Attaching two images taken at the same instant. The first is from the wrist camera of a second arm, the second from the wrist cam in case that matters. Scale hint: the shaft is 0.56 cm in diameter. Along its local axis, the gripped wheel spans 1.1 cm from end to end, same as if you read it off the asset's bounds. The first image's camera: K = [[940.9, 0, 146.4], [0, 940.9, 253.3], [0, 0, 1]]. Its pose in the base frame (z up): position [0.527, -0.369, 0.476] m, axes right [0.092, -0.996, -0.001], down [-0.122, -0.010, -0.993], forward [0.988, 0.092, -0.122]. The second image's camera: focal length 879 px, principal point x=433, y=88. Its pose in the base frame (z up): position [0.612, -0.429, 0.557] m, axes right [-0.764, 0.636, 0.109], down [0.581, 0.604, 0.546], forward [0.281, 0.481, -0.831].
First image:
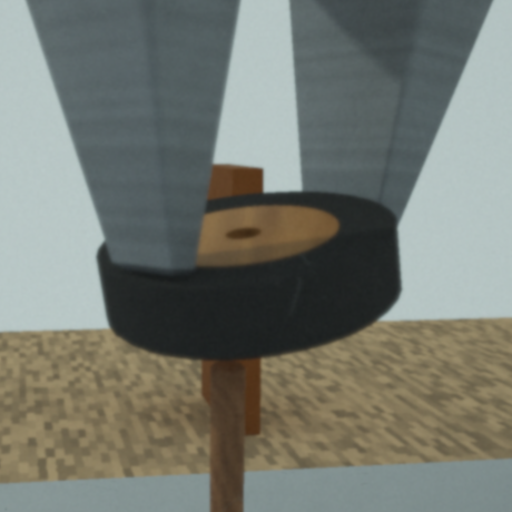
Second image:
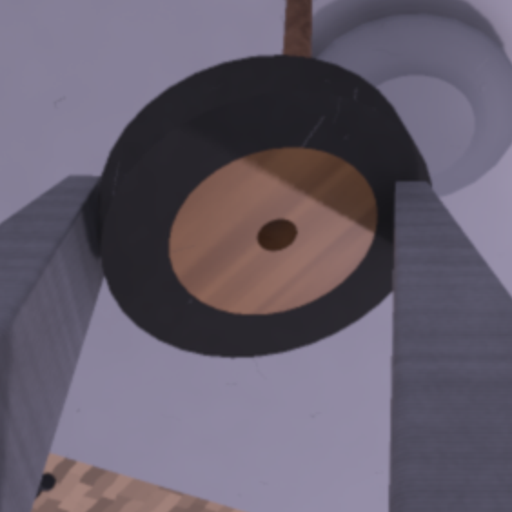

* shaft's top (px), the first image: x=227, y=363
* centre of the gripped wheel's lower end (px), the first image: x=251, y=299
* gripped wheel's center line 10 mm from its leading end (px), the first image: x=244, y=241
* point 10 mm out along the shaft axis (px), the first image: x=228, y=302
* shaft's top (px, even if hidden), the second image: x=293, y=153
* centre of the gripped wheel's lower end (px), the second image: x=262, y=189
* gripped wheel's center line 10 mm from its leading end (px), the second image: x=275, y=229
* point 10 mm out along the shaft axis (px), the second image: x=291, y=192
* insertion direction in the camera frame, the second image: [-0.11, -0.55, 0.83]
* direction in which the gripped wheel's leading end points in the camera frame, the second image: [-0.34, -0.49, 0.80]
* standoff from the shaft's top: 1.0 cm
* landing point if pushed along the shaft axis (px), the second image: x=266, y=149
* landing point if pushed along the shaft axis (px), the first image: x=250, y=360

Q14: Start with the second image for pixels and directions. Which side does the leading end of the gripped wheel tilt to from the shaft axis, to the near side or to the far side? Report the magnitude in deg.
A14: 3.7 deg to the far side

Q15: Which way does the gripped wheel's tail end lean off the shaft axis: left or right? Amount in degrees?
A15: 13.2 deg right

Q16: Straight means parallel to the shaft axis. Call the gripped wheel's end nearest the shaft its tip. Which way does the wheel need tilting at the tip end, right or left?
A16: Right

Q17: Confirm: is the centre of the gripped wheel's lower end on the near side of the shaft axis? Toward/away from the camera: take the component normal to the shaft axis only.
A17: yes

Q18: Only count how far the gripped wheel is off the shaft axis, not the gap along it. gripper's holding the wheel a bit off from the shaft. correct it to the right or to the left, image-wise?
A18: to the right

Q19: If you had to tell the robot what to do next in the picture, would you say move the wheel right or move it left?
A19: I'd say move it right.

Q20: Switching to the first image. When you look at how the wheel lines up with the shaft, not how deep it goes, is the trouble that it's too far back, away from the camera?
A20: Yes

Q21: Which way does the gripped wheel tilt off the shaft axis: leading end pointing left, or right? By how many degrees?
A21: 7.2 deg right

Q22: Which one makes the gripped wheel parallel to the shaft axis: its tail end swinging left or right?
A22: right
